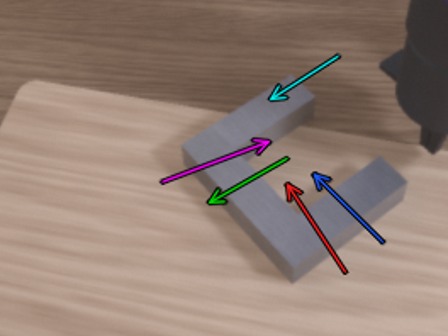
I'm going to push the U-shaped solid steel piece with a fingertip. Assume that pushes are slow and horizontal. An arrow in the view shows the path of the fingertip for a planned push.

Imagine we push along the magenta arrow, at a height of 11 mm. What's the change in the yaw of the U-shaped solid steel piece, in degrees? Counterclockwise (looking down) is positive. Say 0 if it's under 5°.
-28
